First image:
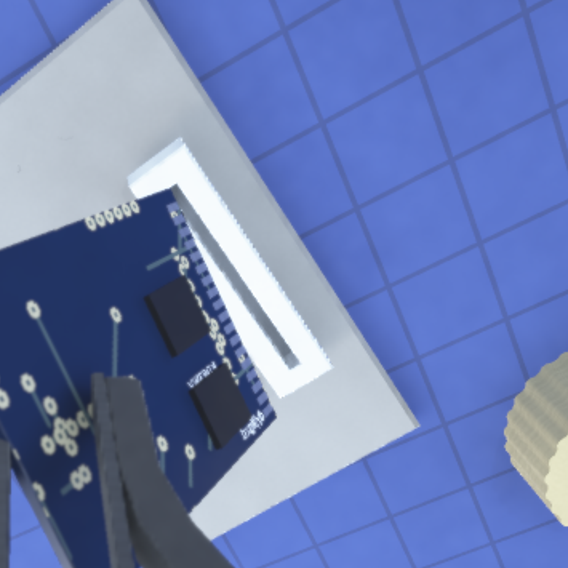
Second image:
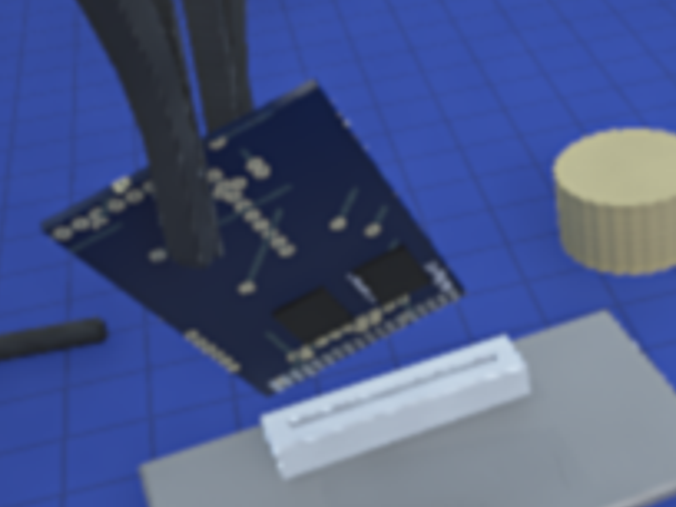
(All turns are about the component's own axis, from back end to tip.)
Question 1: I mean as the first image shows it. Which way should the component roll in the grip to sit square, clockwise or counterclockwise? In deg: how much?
Clockwise, 30 degrees
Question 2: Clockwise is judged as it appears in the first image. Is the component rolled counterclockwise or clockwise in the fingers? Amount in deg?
Counterclockwise, 30 degrees
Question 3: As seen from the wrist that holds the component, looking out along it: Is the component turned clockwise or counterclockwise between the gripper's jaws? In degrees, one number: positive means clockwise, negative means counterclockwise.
-30
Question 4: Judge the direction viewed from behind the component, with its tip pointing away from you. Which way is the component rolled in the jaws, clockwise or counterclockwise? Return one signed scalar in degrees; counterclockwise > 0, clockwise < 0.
+30
